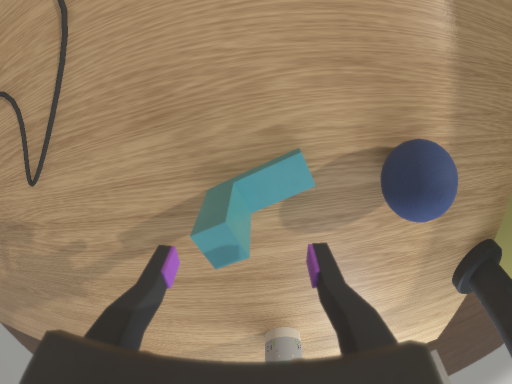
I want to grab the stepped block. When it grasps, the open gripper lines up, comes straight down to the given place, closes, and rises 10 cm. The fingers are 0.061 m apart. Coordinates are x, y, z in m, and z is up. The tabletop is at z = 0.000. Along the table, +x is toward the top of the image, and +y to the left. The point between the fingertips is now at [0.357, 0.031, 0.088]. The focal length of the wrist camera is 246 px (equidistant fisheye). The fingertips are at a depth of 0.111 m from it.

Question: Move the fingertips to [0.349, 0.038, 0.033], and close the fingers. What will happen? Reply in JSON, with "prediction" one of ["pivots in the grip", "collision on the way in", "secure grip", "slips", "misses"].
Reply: {"prediction": "secure grip"}

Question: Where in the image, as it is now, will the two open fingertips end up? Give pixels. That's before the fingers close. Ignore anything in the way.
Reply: [191, 209] and [281, 207]

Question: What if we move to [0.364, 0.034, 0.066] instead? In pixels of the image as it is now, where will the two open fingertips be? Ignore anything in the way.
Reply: [180, 217] and [296, 214]

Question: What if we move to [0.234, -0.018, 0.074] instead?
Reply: [269, 349] and [339, 343]

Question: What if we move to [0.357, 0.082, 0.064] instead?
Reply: [112, 222] and [206, 223]

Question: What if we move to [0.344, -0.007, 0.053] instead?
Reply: [256, 233] and [352, 229]

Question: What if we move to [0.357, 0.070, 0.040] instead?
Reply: [143, 203] and [232, 201]

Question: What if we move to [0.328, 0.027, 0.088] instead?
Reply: [194, 292] and [307, 290]

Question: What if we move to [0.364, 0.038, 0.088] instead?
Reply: [161, 242] and [293, 240]

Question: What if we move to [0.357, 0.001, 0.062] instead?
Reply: [243, 224] and [349, 220]
